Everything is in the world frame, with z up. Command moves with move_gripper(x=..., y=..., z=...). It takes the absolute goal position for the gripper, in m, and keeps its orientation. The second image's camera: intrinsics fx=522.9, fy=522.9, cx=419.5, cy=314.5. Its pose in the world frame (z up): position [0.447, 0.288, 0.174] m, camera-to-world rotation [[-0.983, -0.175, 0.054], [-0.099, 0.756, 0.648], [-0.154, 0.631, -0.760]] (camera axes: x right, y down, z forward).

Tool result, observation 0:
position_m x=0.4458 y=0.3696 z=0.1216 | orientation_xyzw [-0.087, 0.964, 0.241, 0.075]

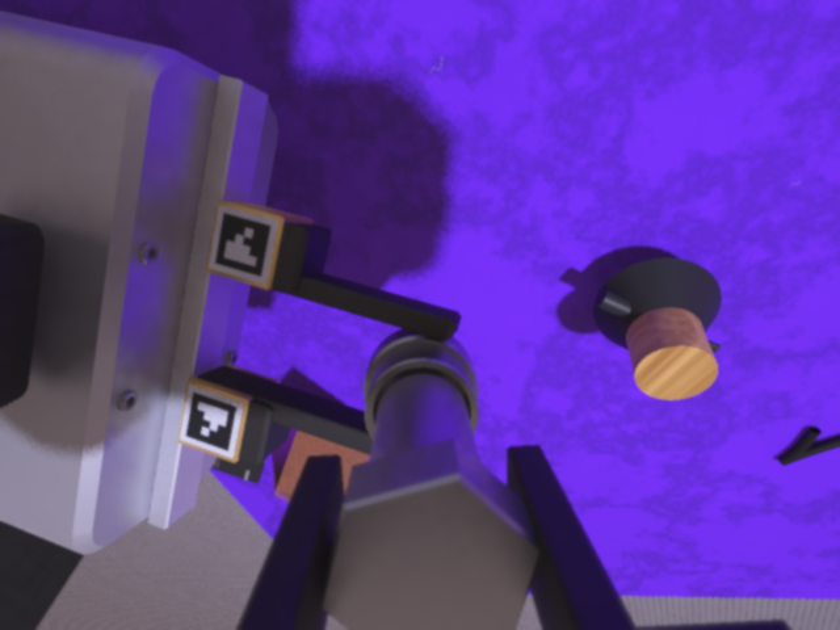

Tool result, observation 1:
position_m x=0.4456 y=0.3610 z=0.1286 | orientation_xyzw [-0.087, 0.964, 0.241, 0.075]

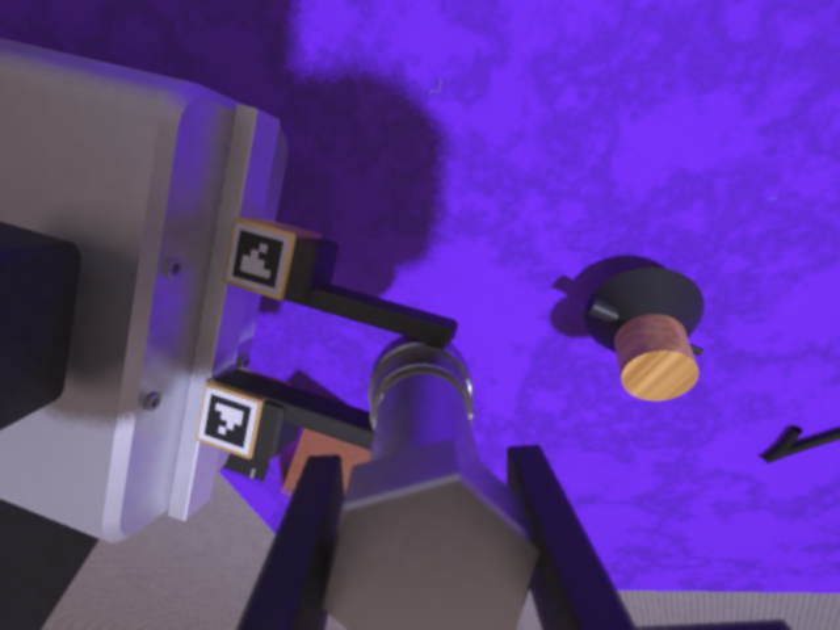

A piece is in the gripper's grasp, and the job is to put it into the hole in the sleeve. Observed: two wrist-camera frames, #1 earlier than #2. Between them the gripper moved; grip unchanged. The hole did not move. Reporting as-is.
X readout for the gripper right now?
0.4456 m

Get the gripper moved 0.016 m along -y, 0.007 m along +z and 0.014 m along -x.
move_gripper(x=0.4316, y=0.3450, z=0.1356)
